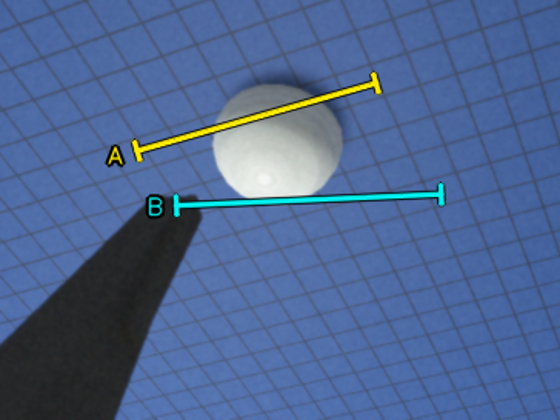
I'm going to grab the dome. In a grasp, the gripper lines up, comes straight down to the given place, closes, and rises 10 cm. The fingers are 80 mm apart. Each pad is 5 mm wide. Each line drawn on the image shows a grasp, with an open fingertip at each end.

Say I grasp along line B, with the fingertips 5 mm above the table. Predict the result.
A finger catches its edge, and pushes it aside.
